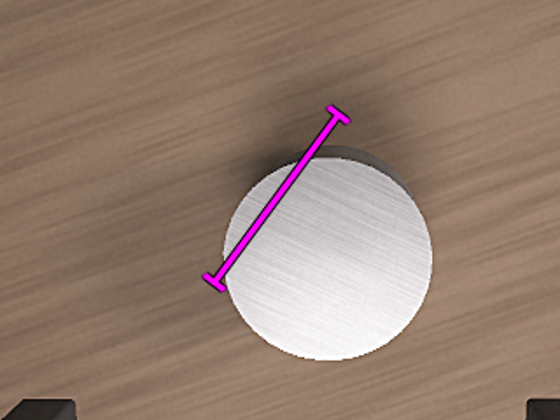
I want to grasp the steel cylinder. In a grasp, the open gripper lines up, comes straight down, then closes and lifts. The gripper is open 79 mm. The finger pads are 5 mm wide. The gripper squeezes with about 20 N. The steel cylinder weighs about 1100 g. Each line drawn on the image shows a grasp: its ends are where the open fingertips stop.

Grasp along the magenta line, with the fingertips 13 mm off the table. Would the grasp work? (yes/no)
no
